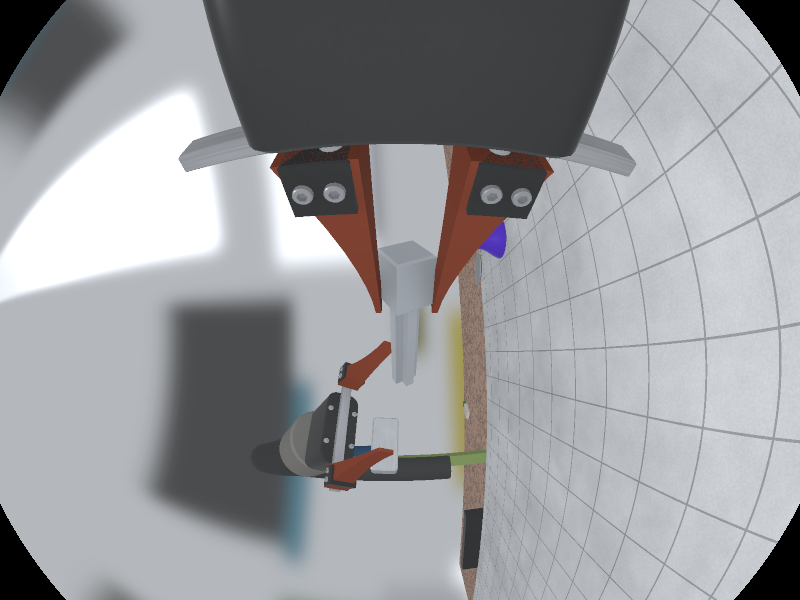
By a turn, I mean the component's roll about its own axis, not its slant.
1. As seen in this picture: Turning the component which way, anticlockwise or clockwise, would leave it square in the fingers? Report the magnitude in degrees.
clockwise, 29.3°
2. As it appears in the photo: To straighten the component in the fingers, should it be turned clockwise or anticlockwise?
clockwise
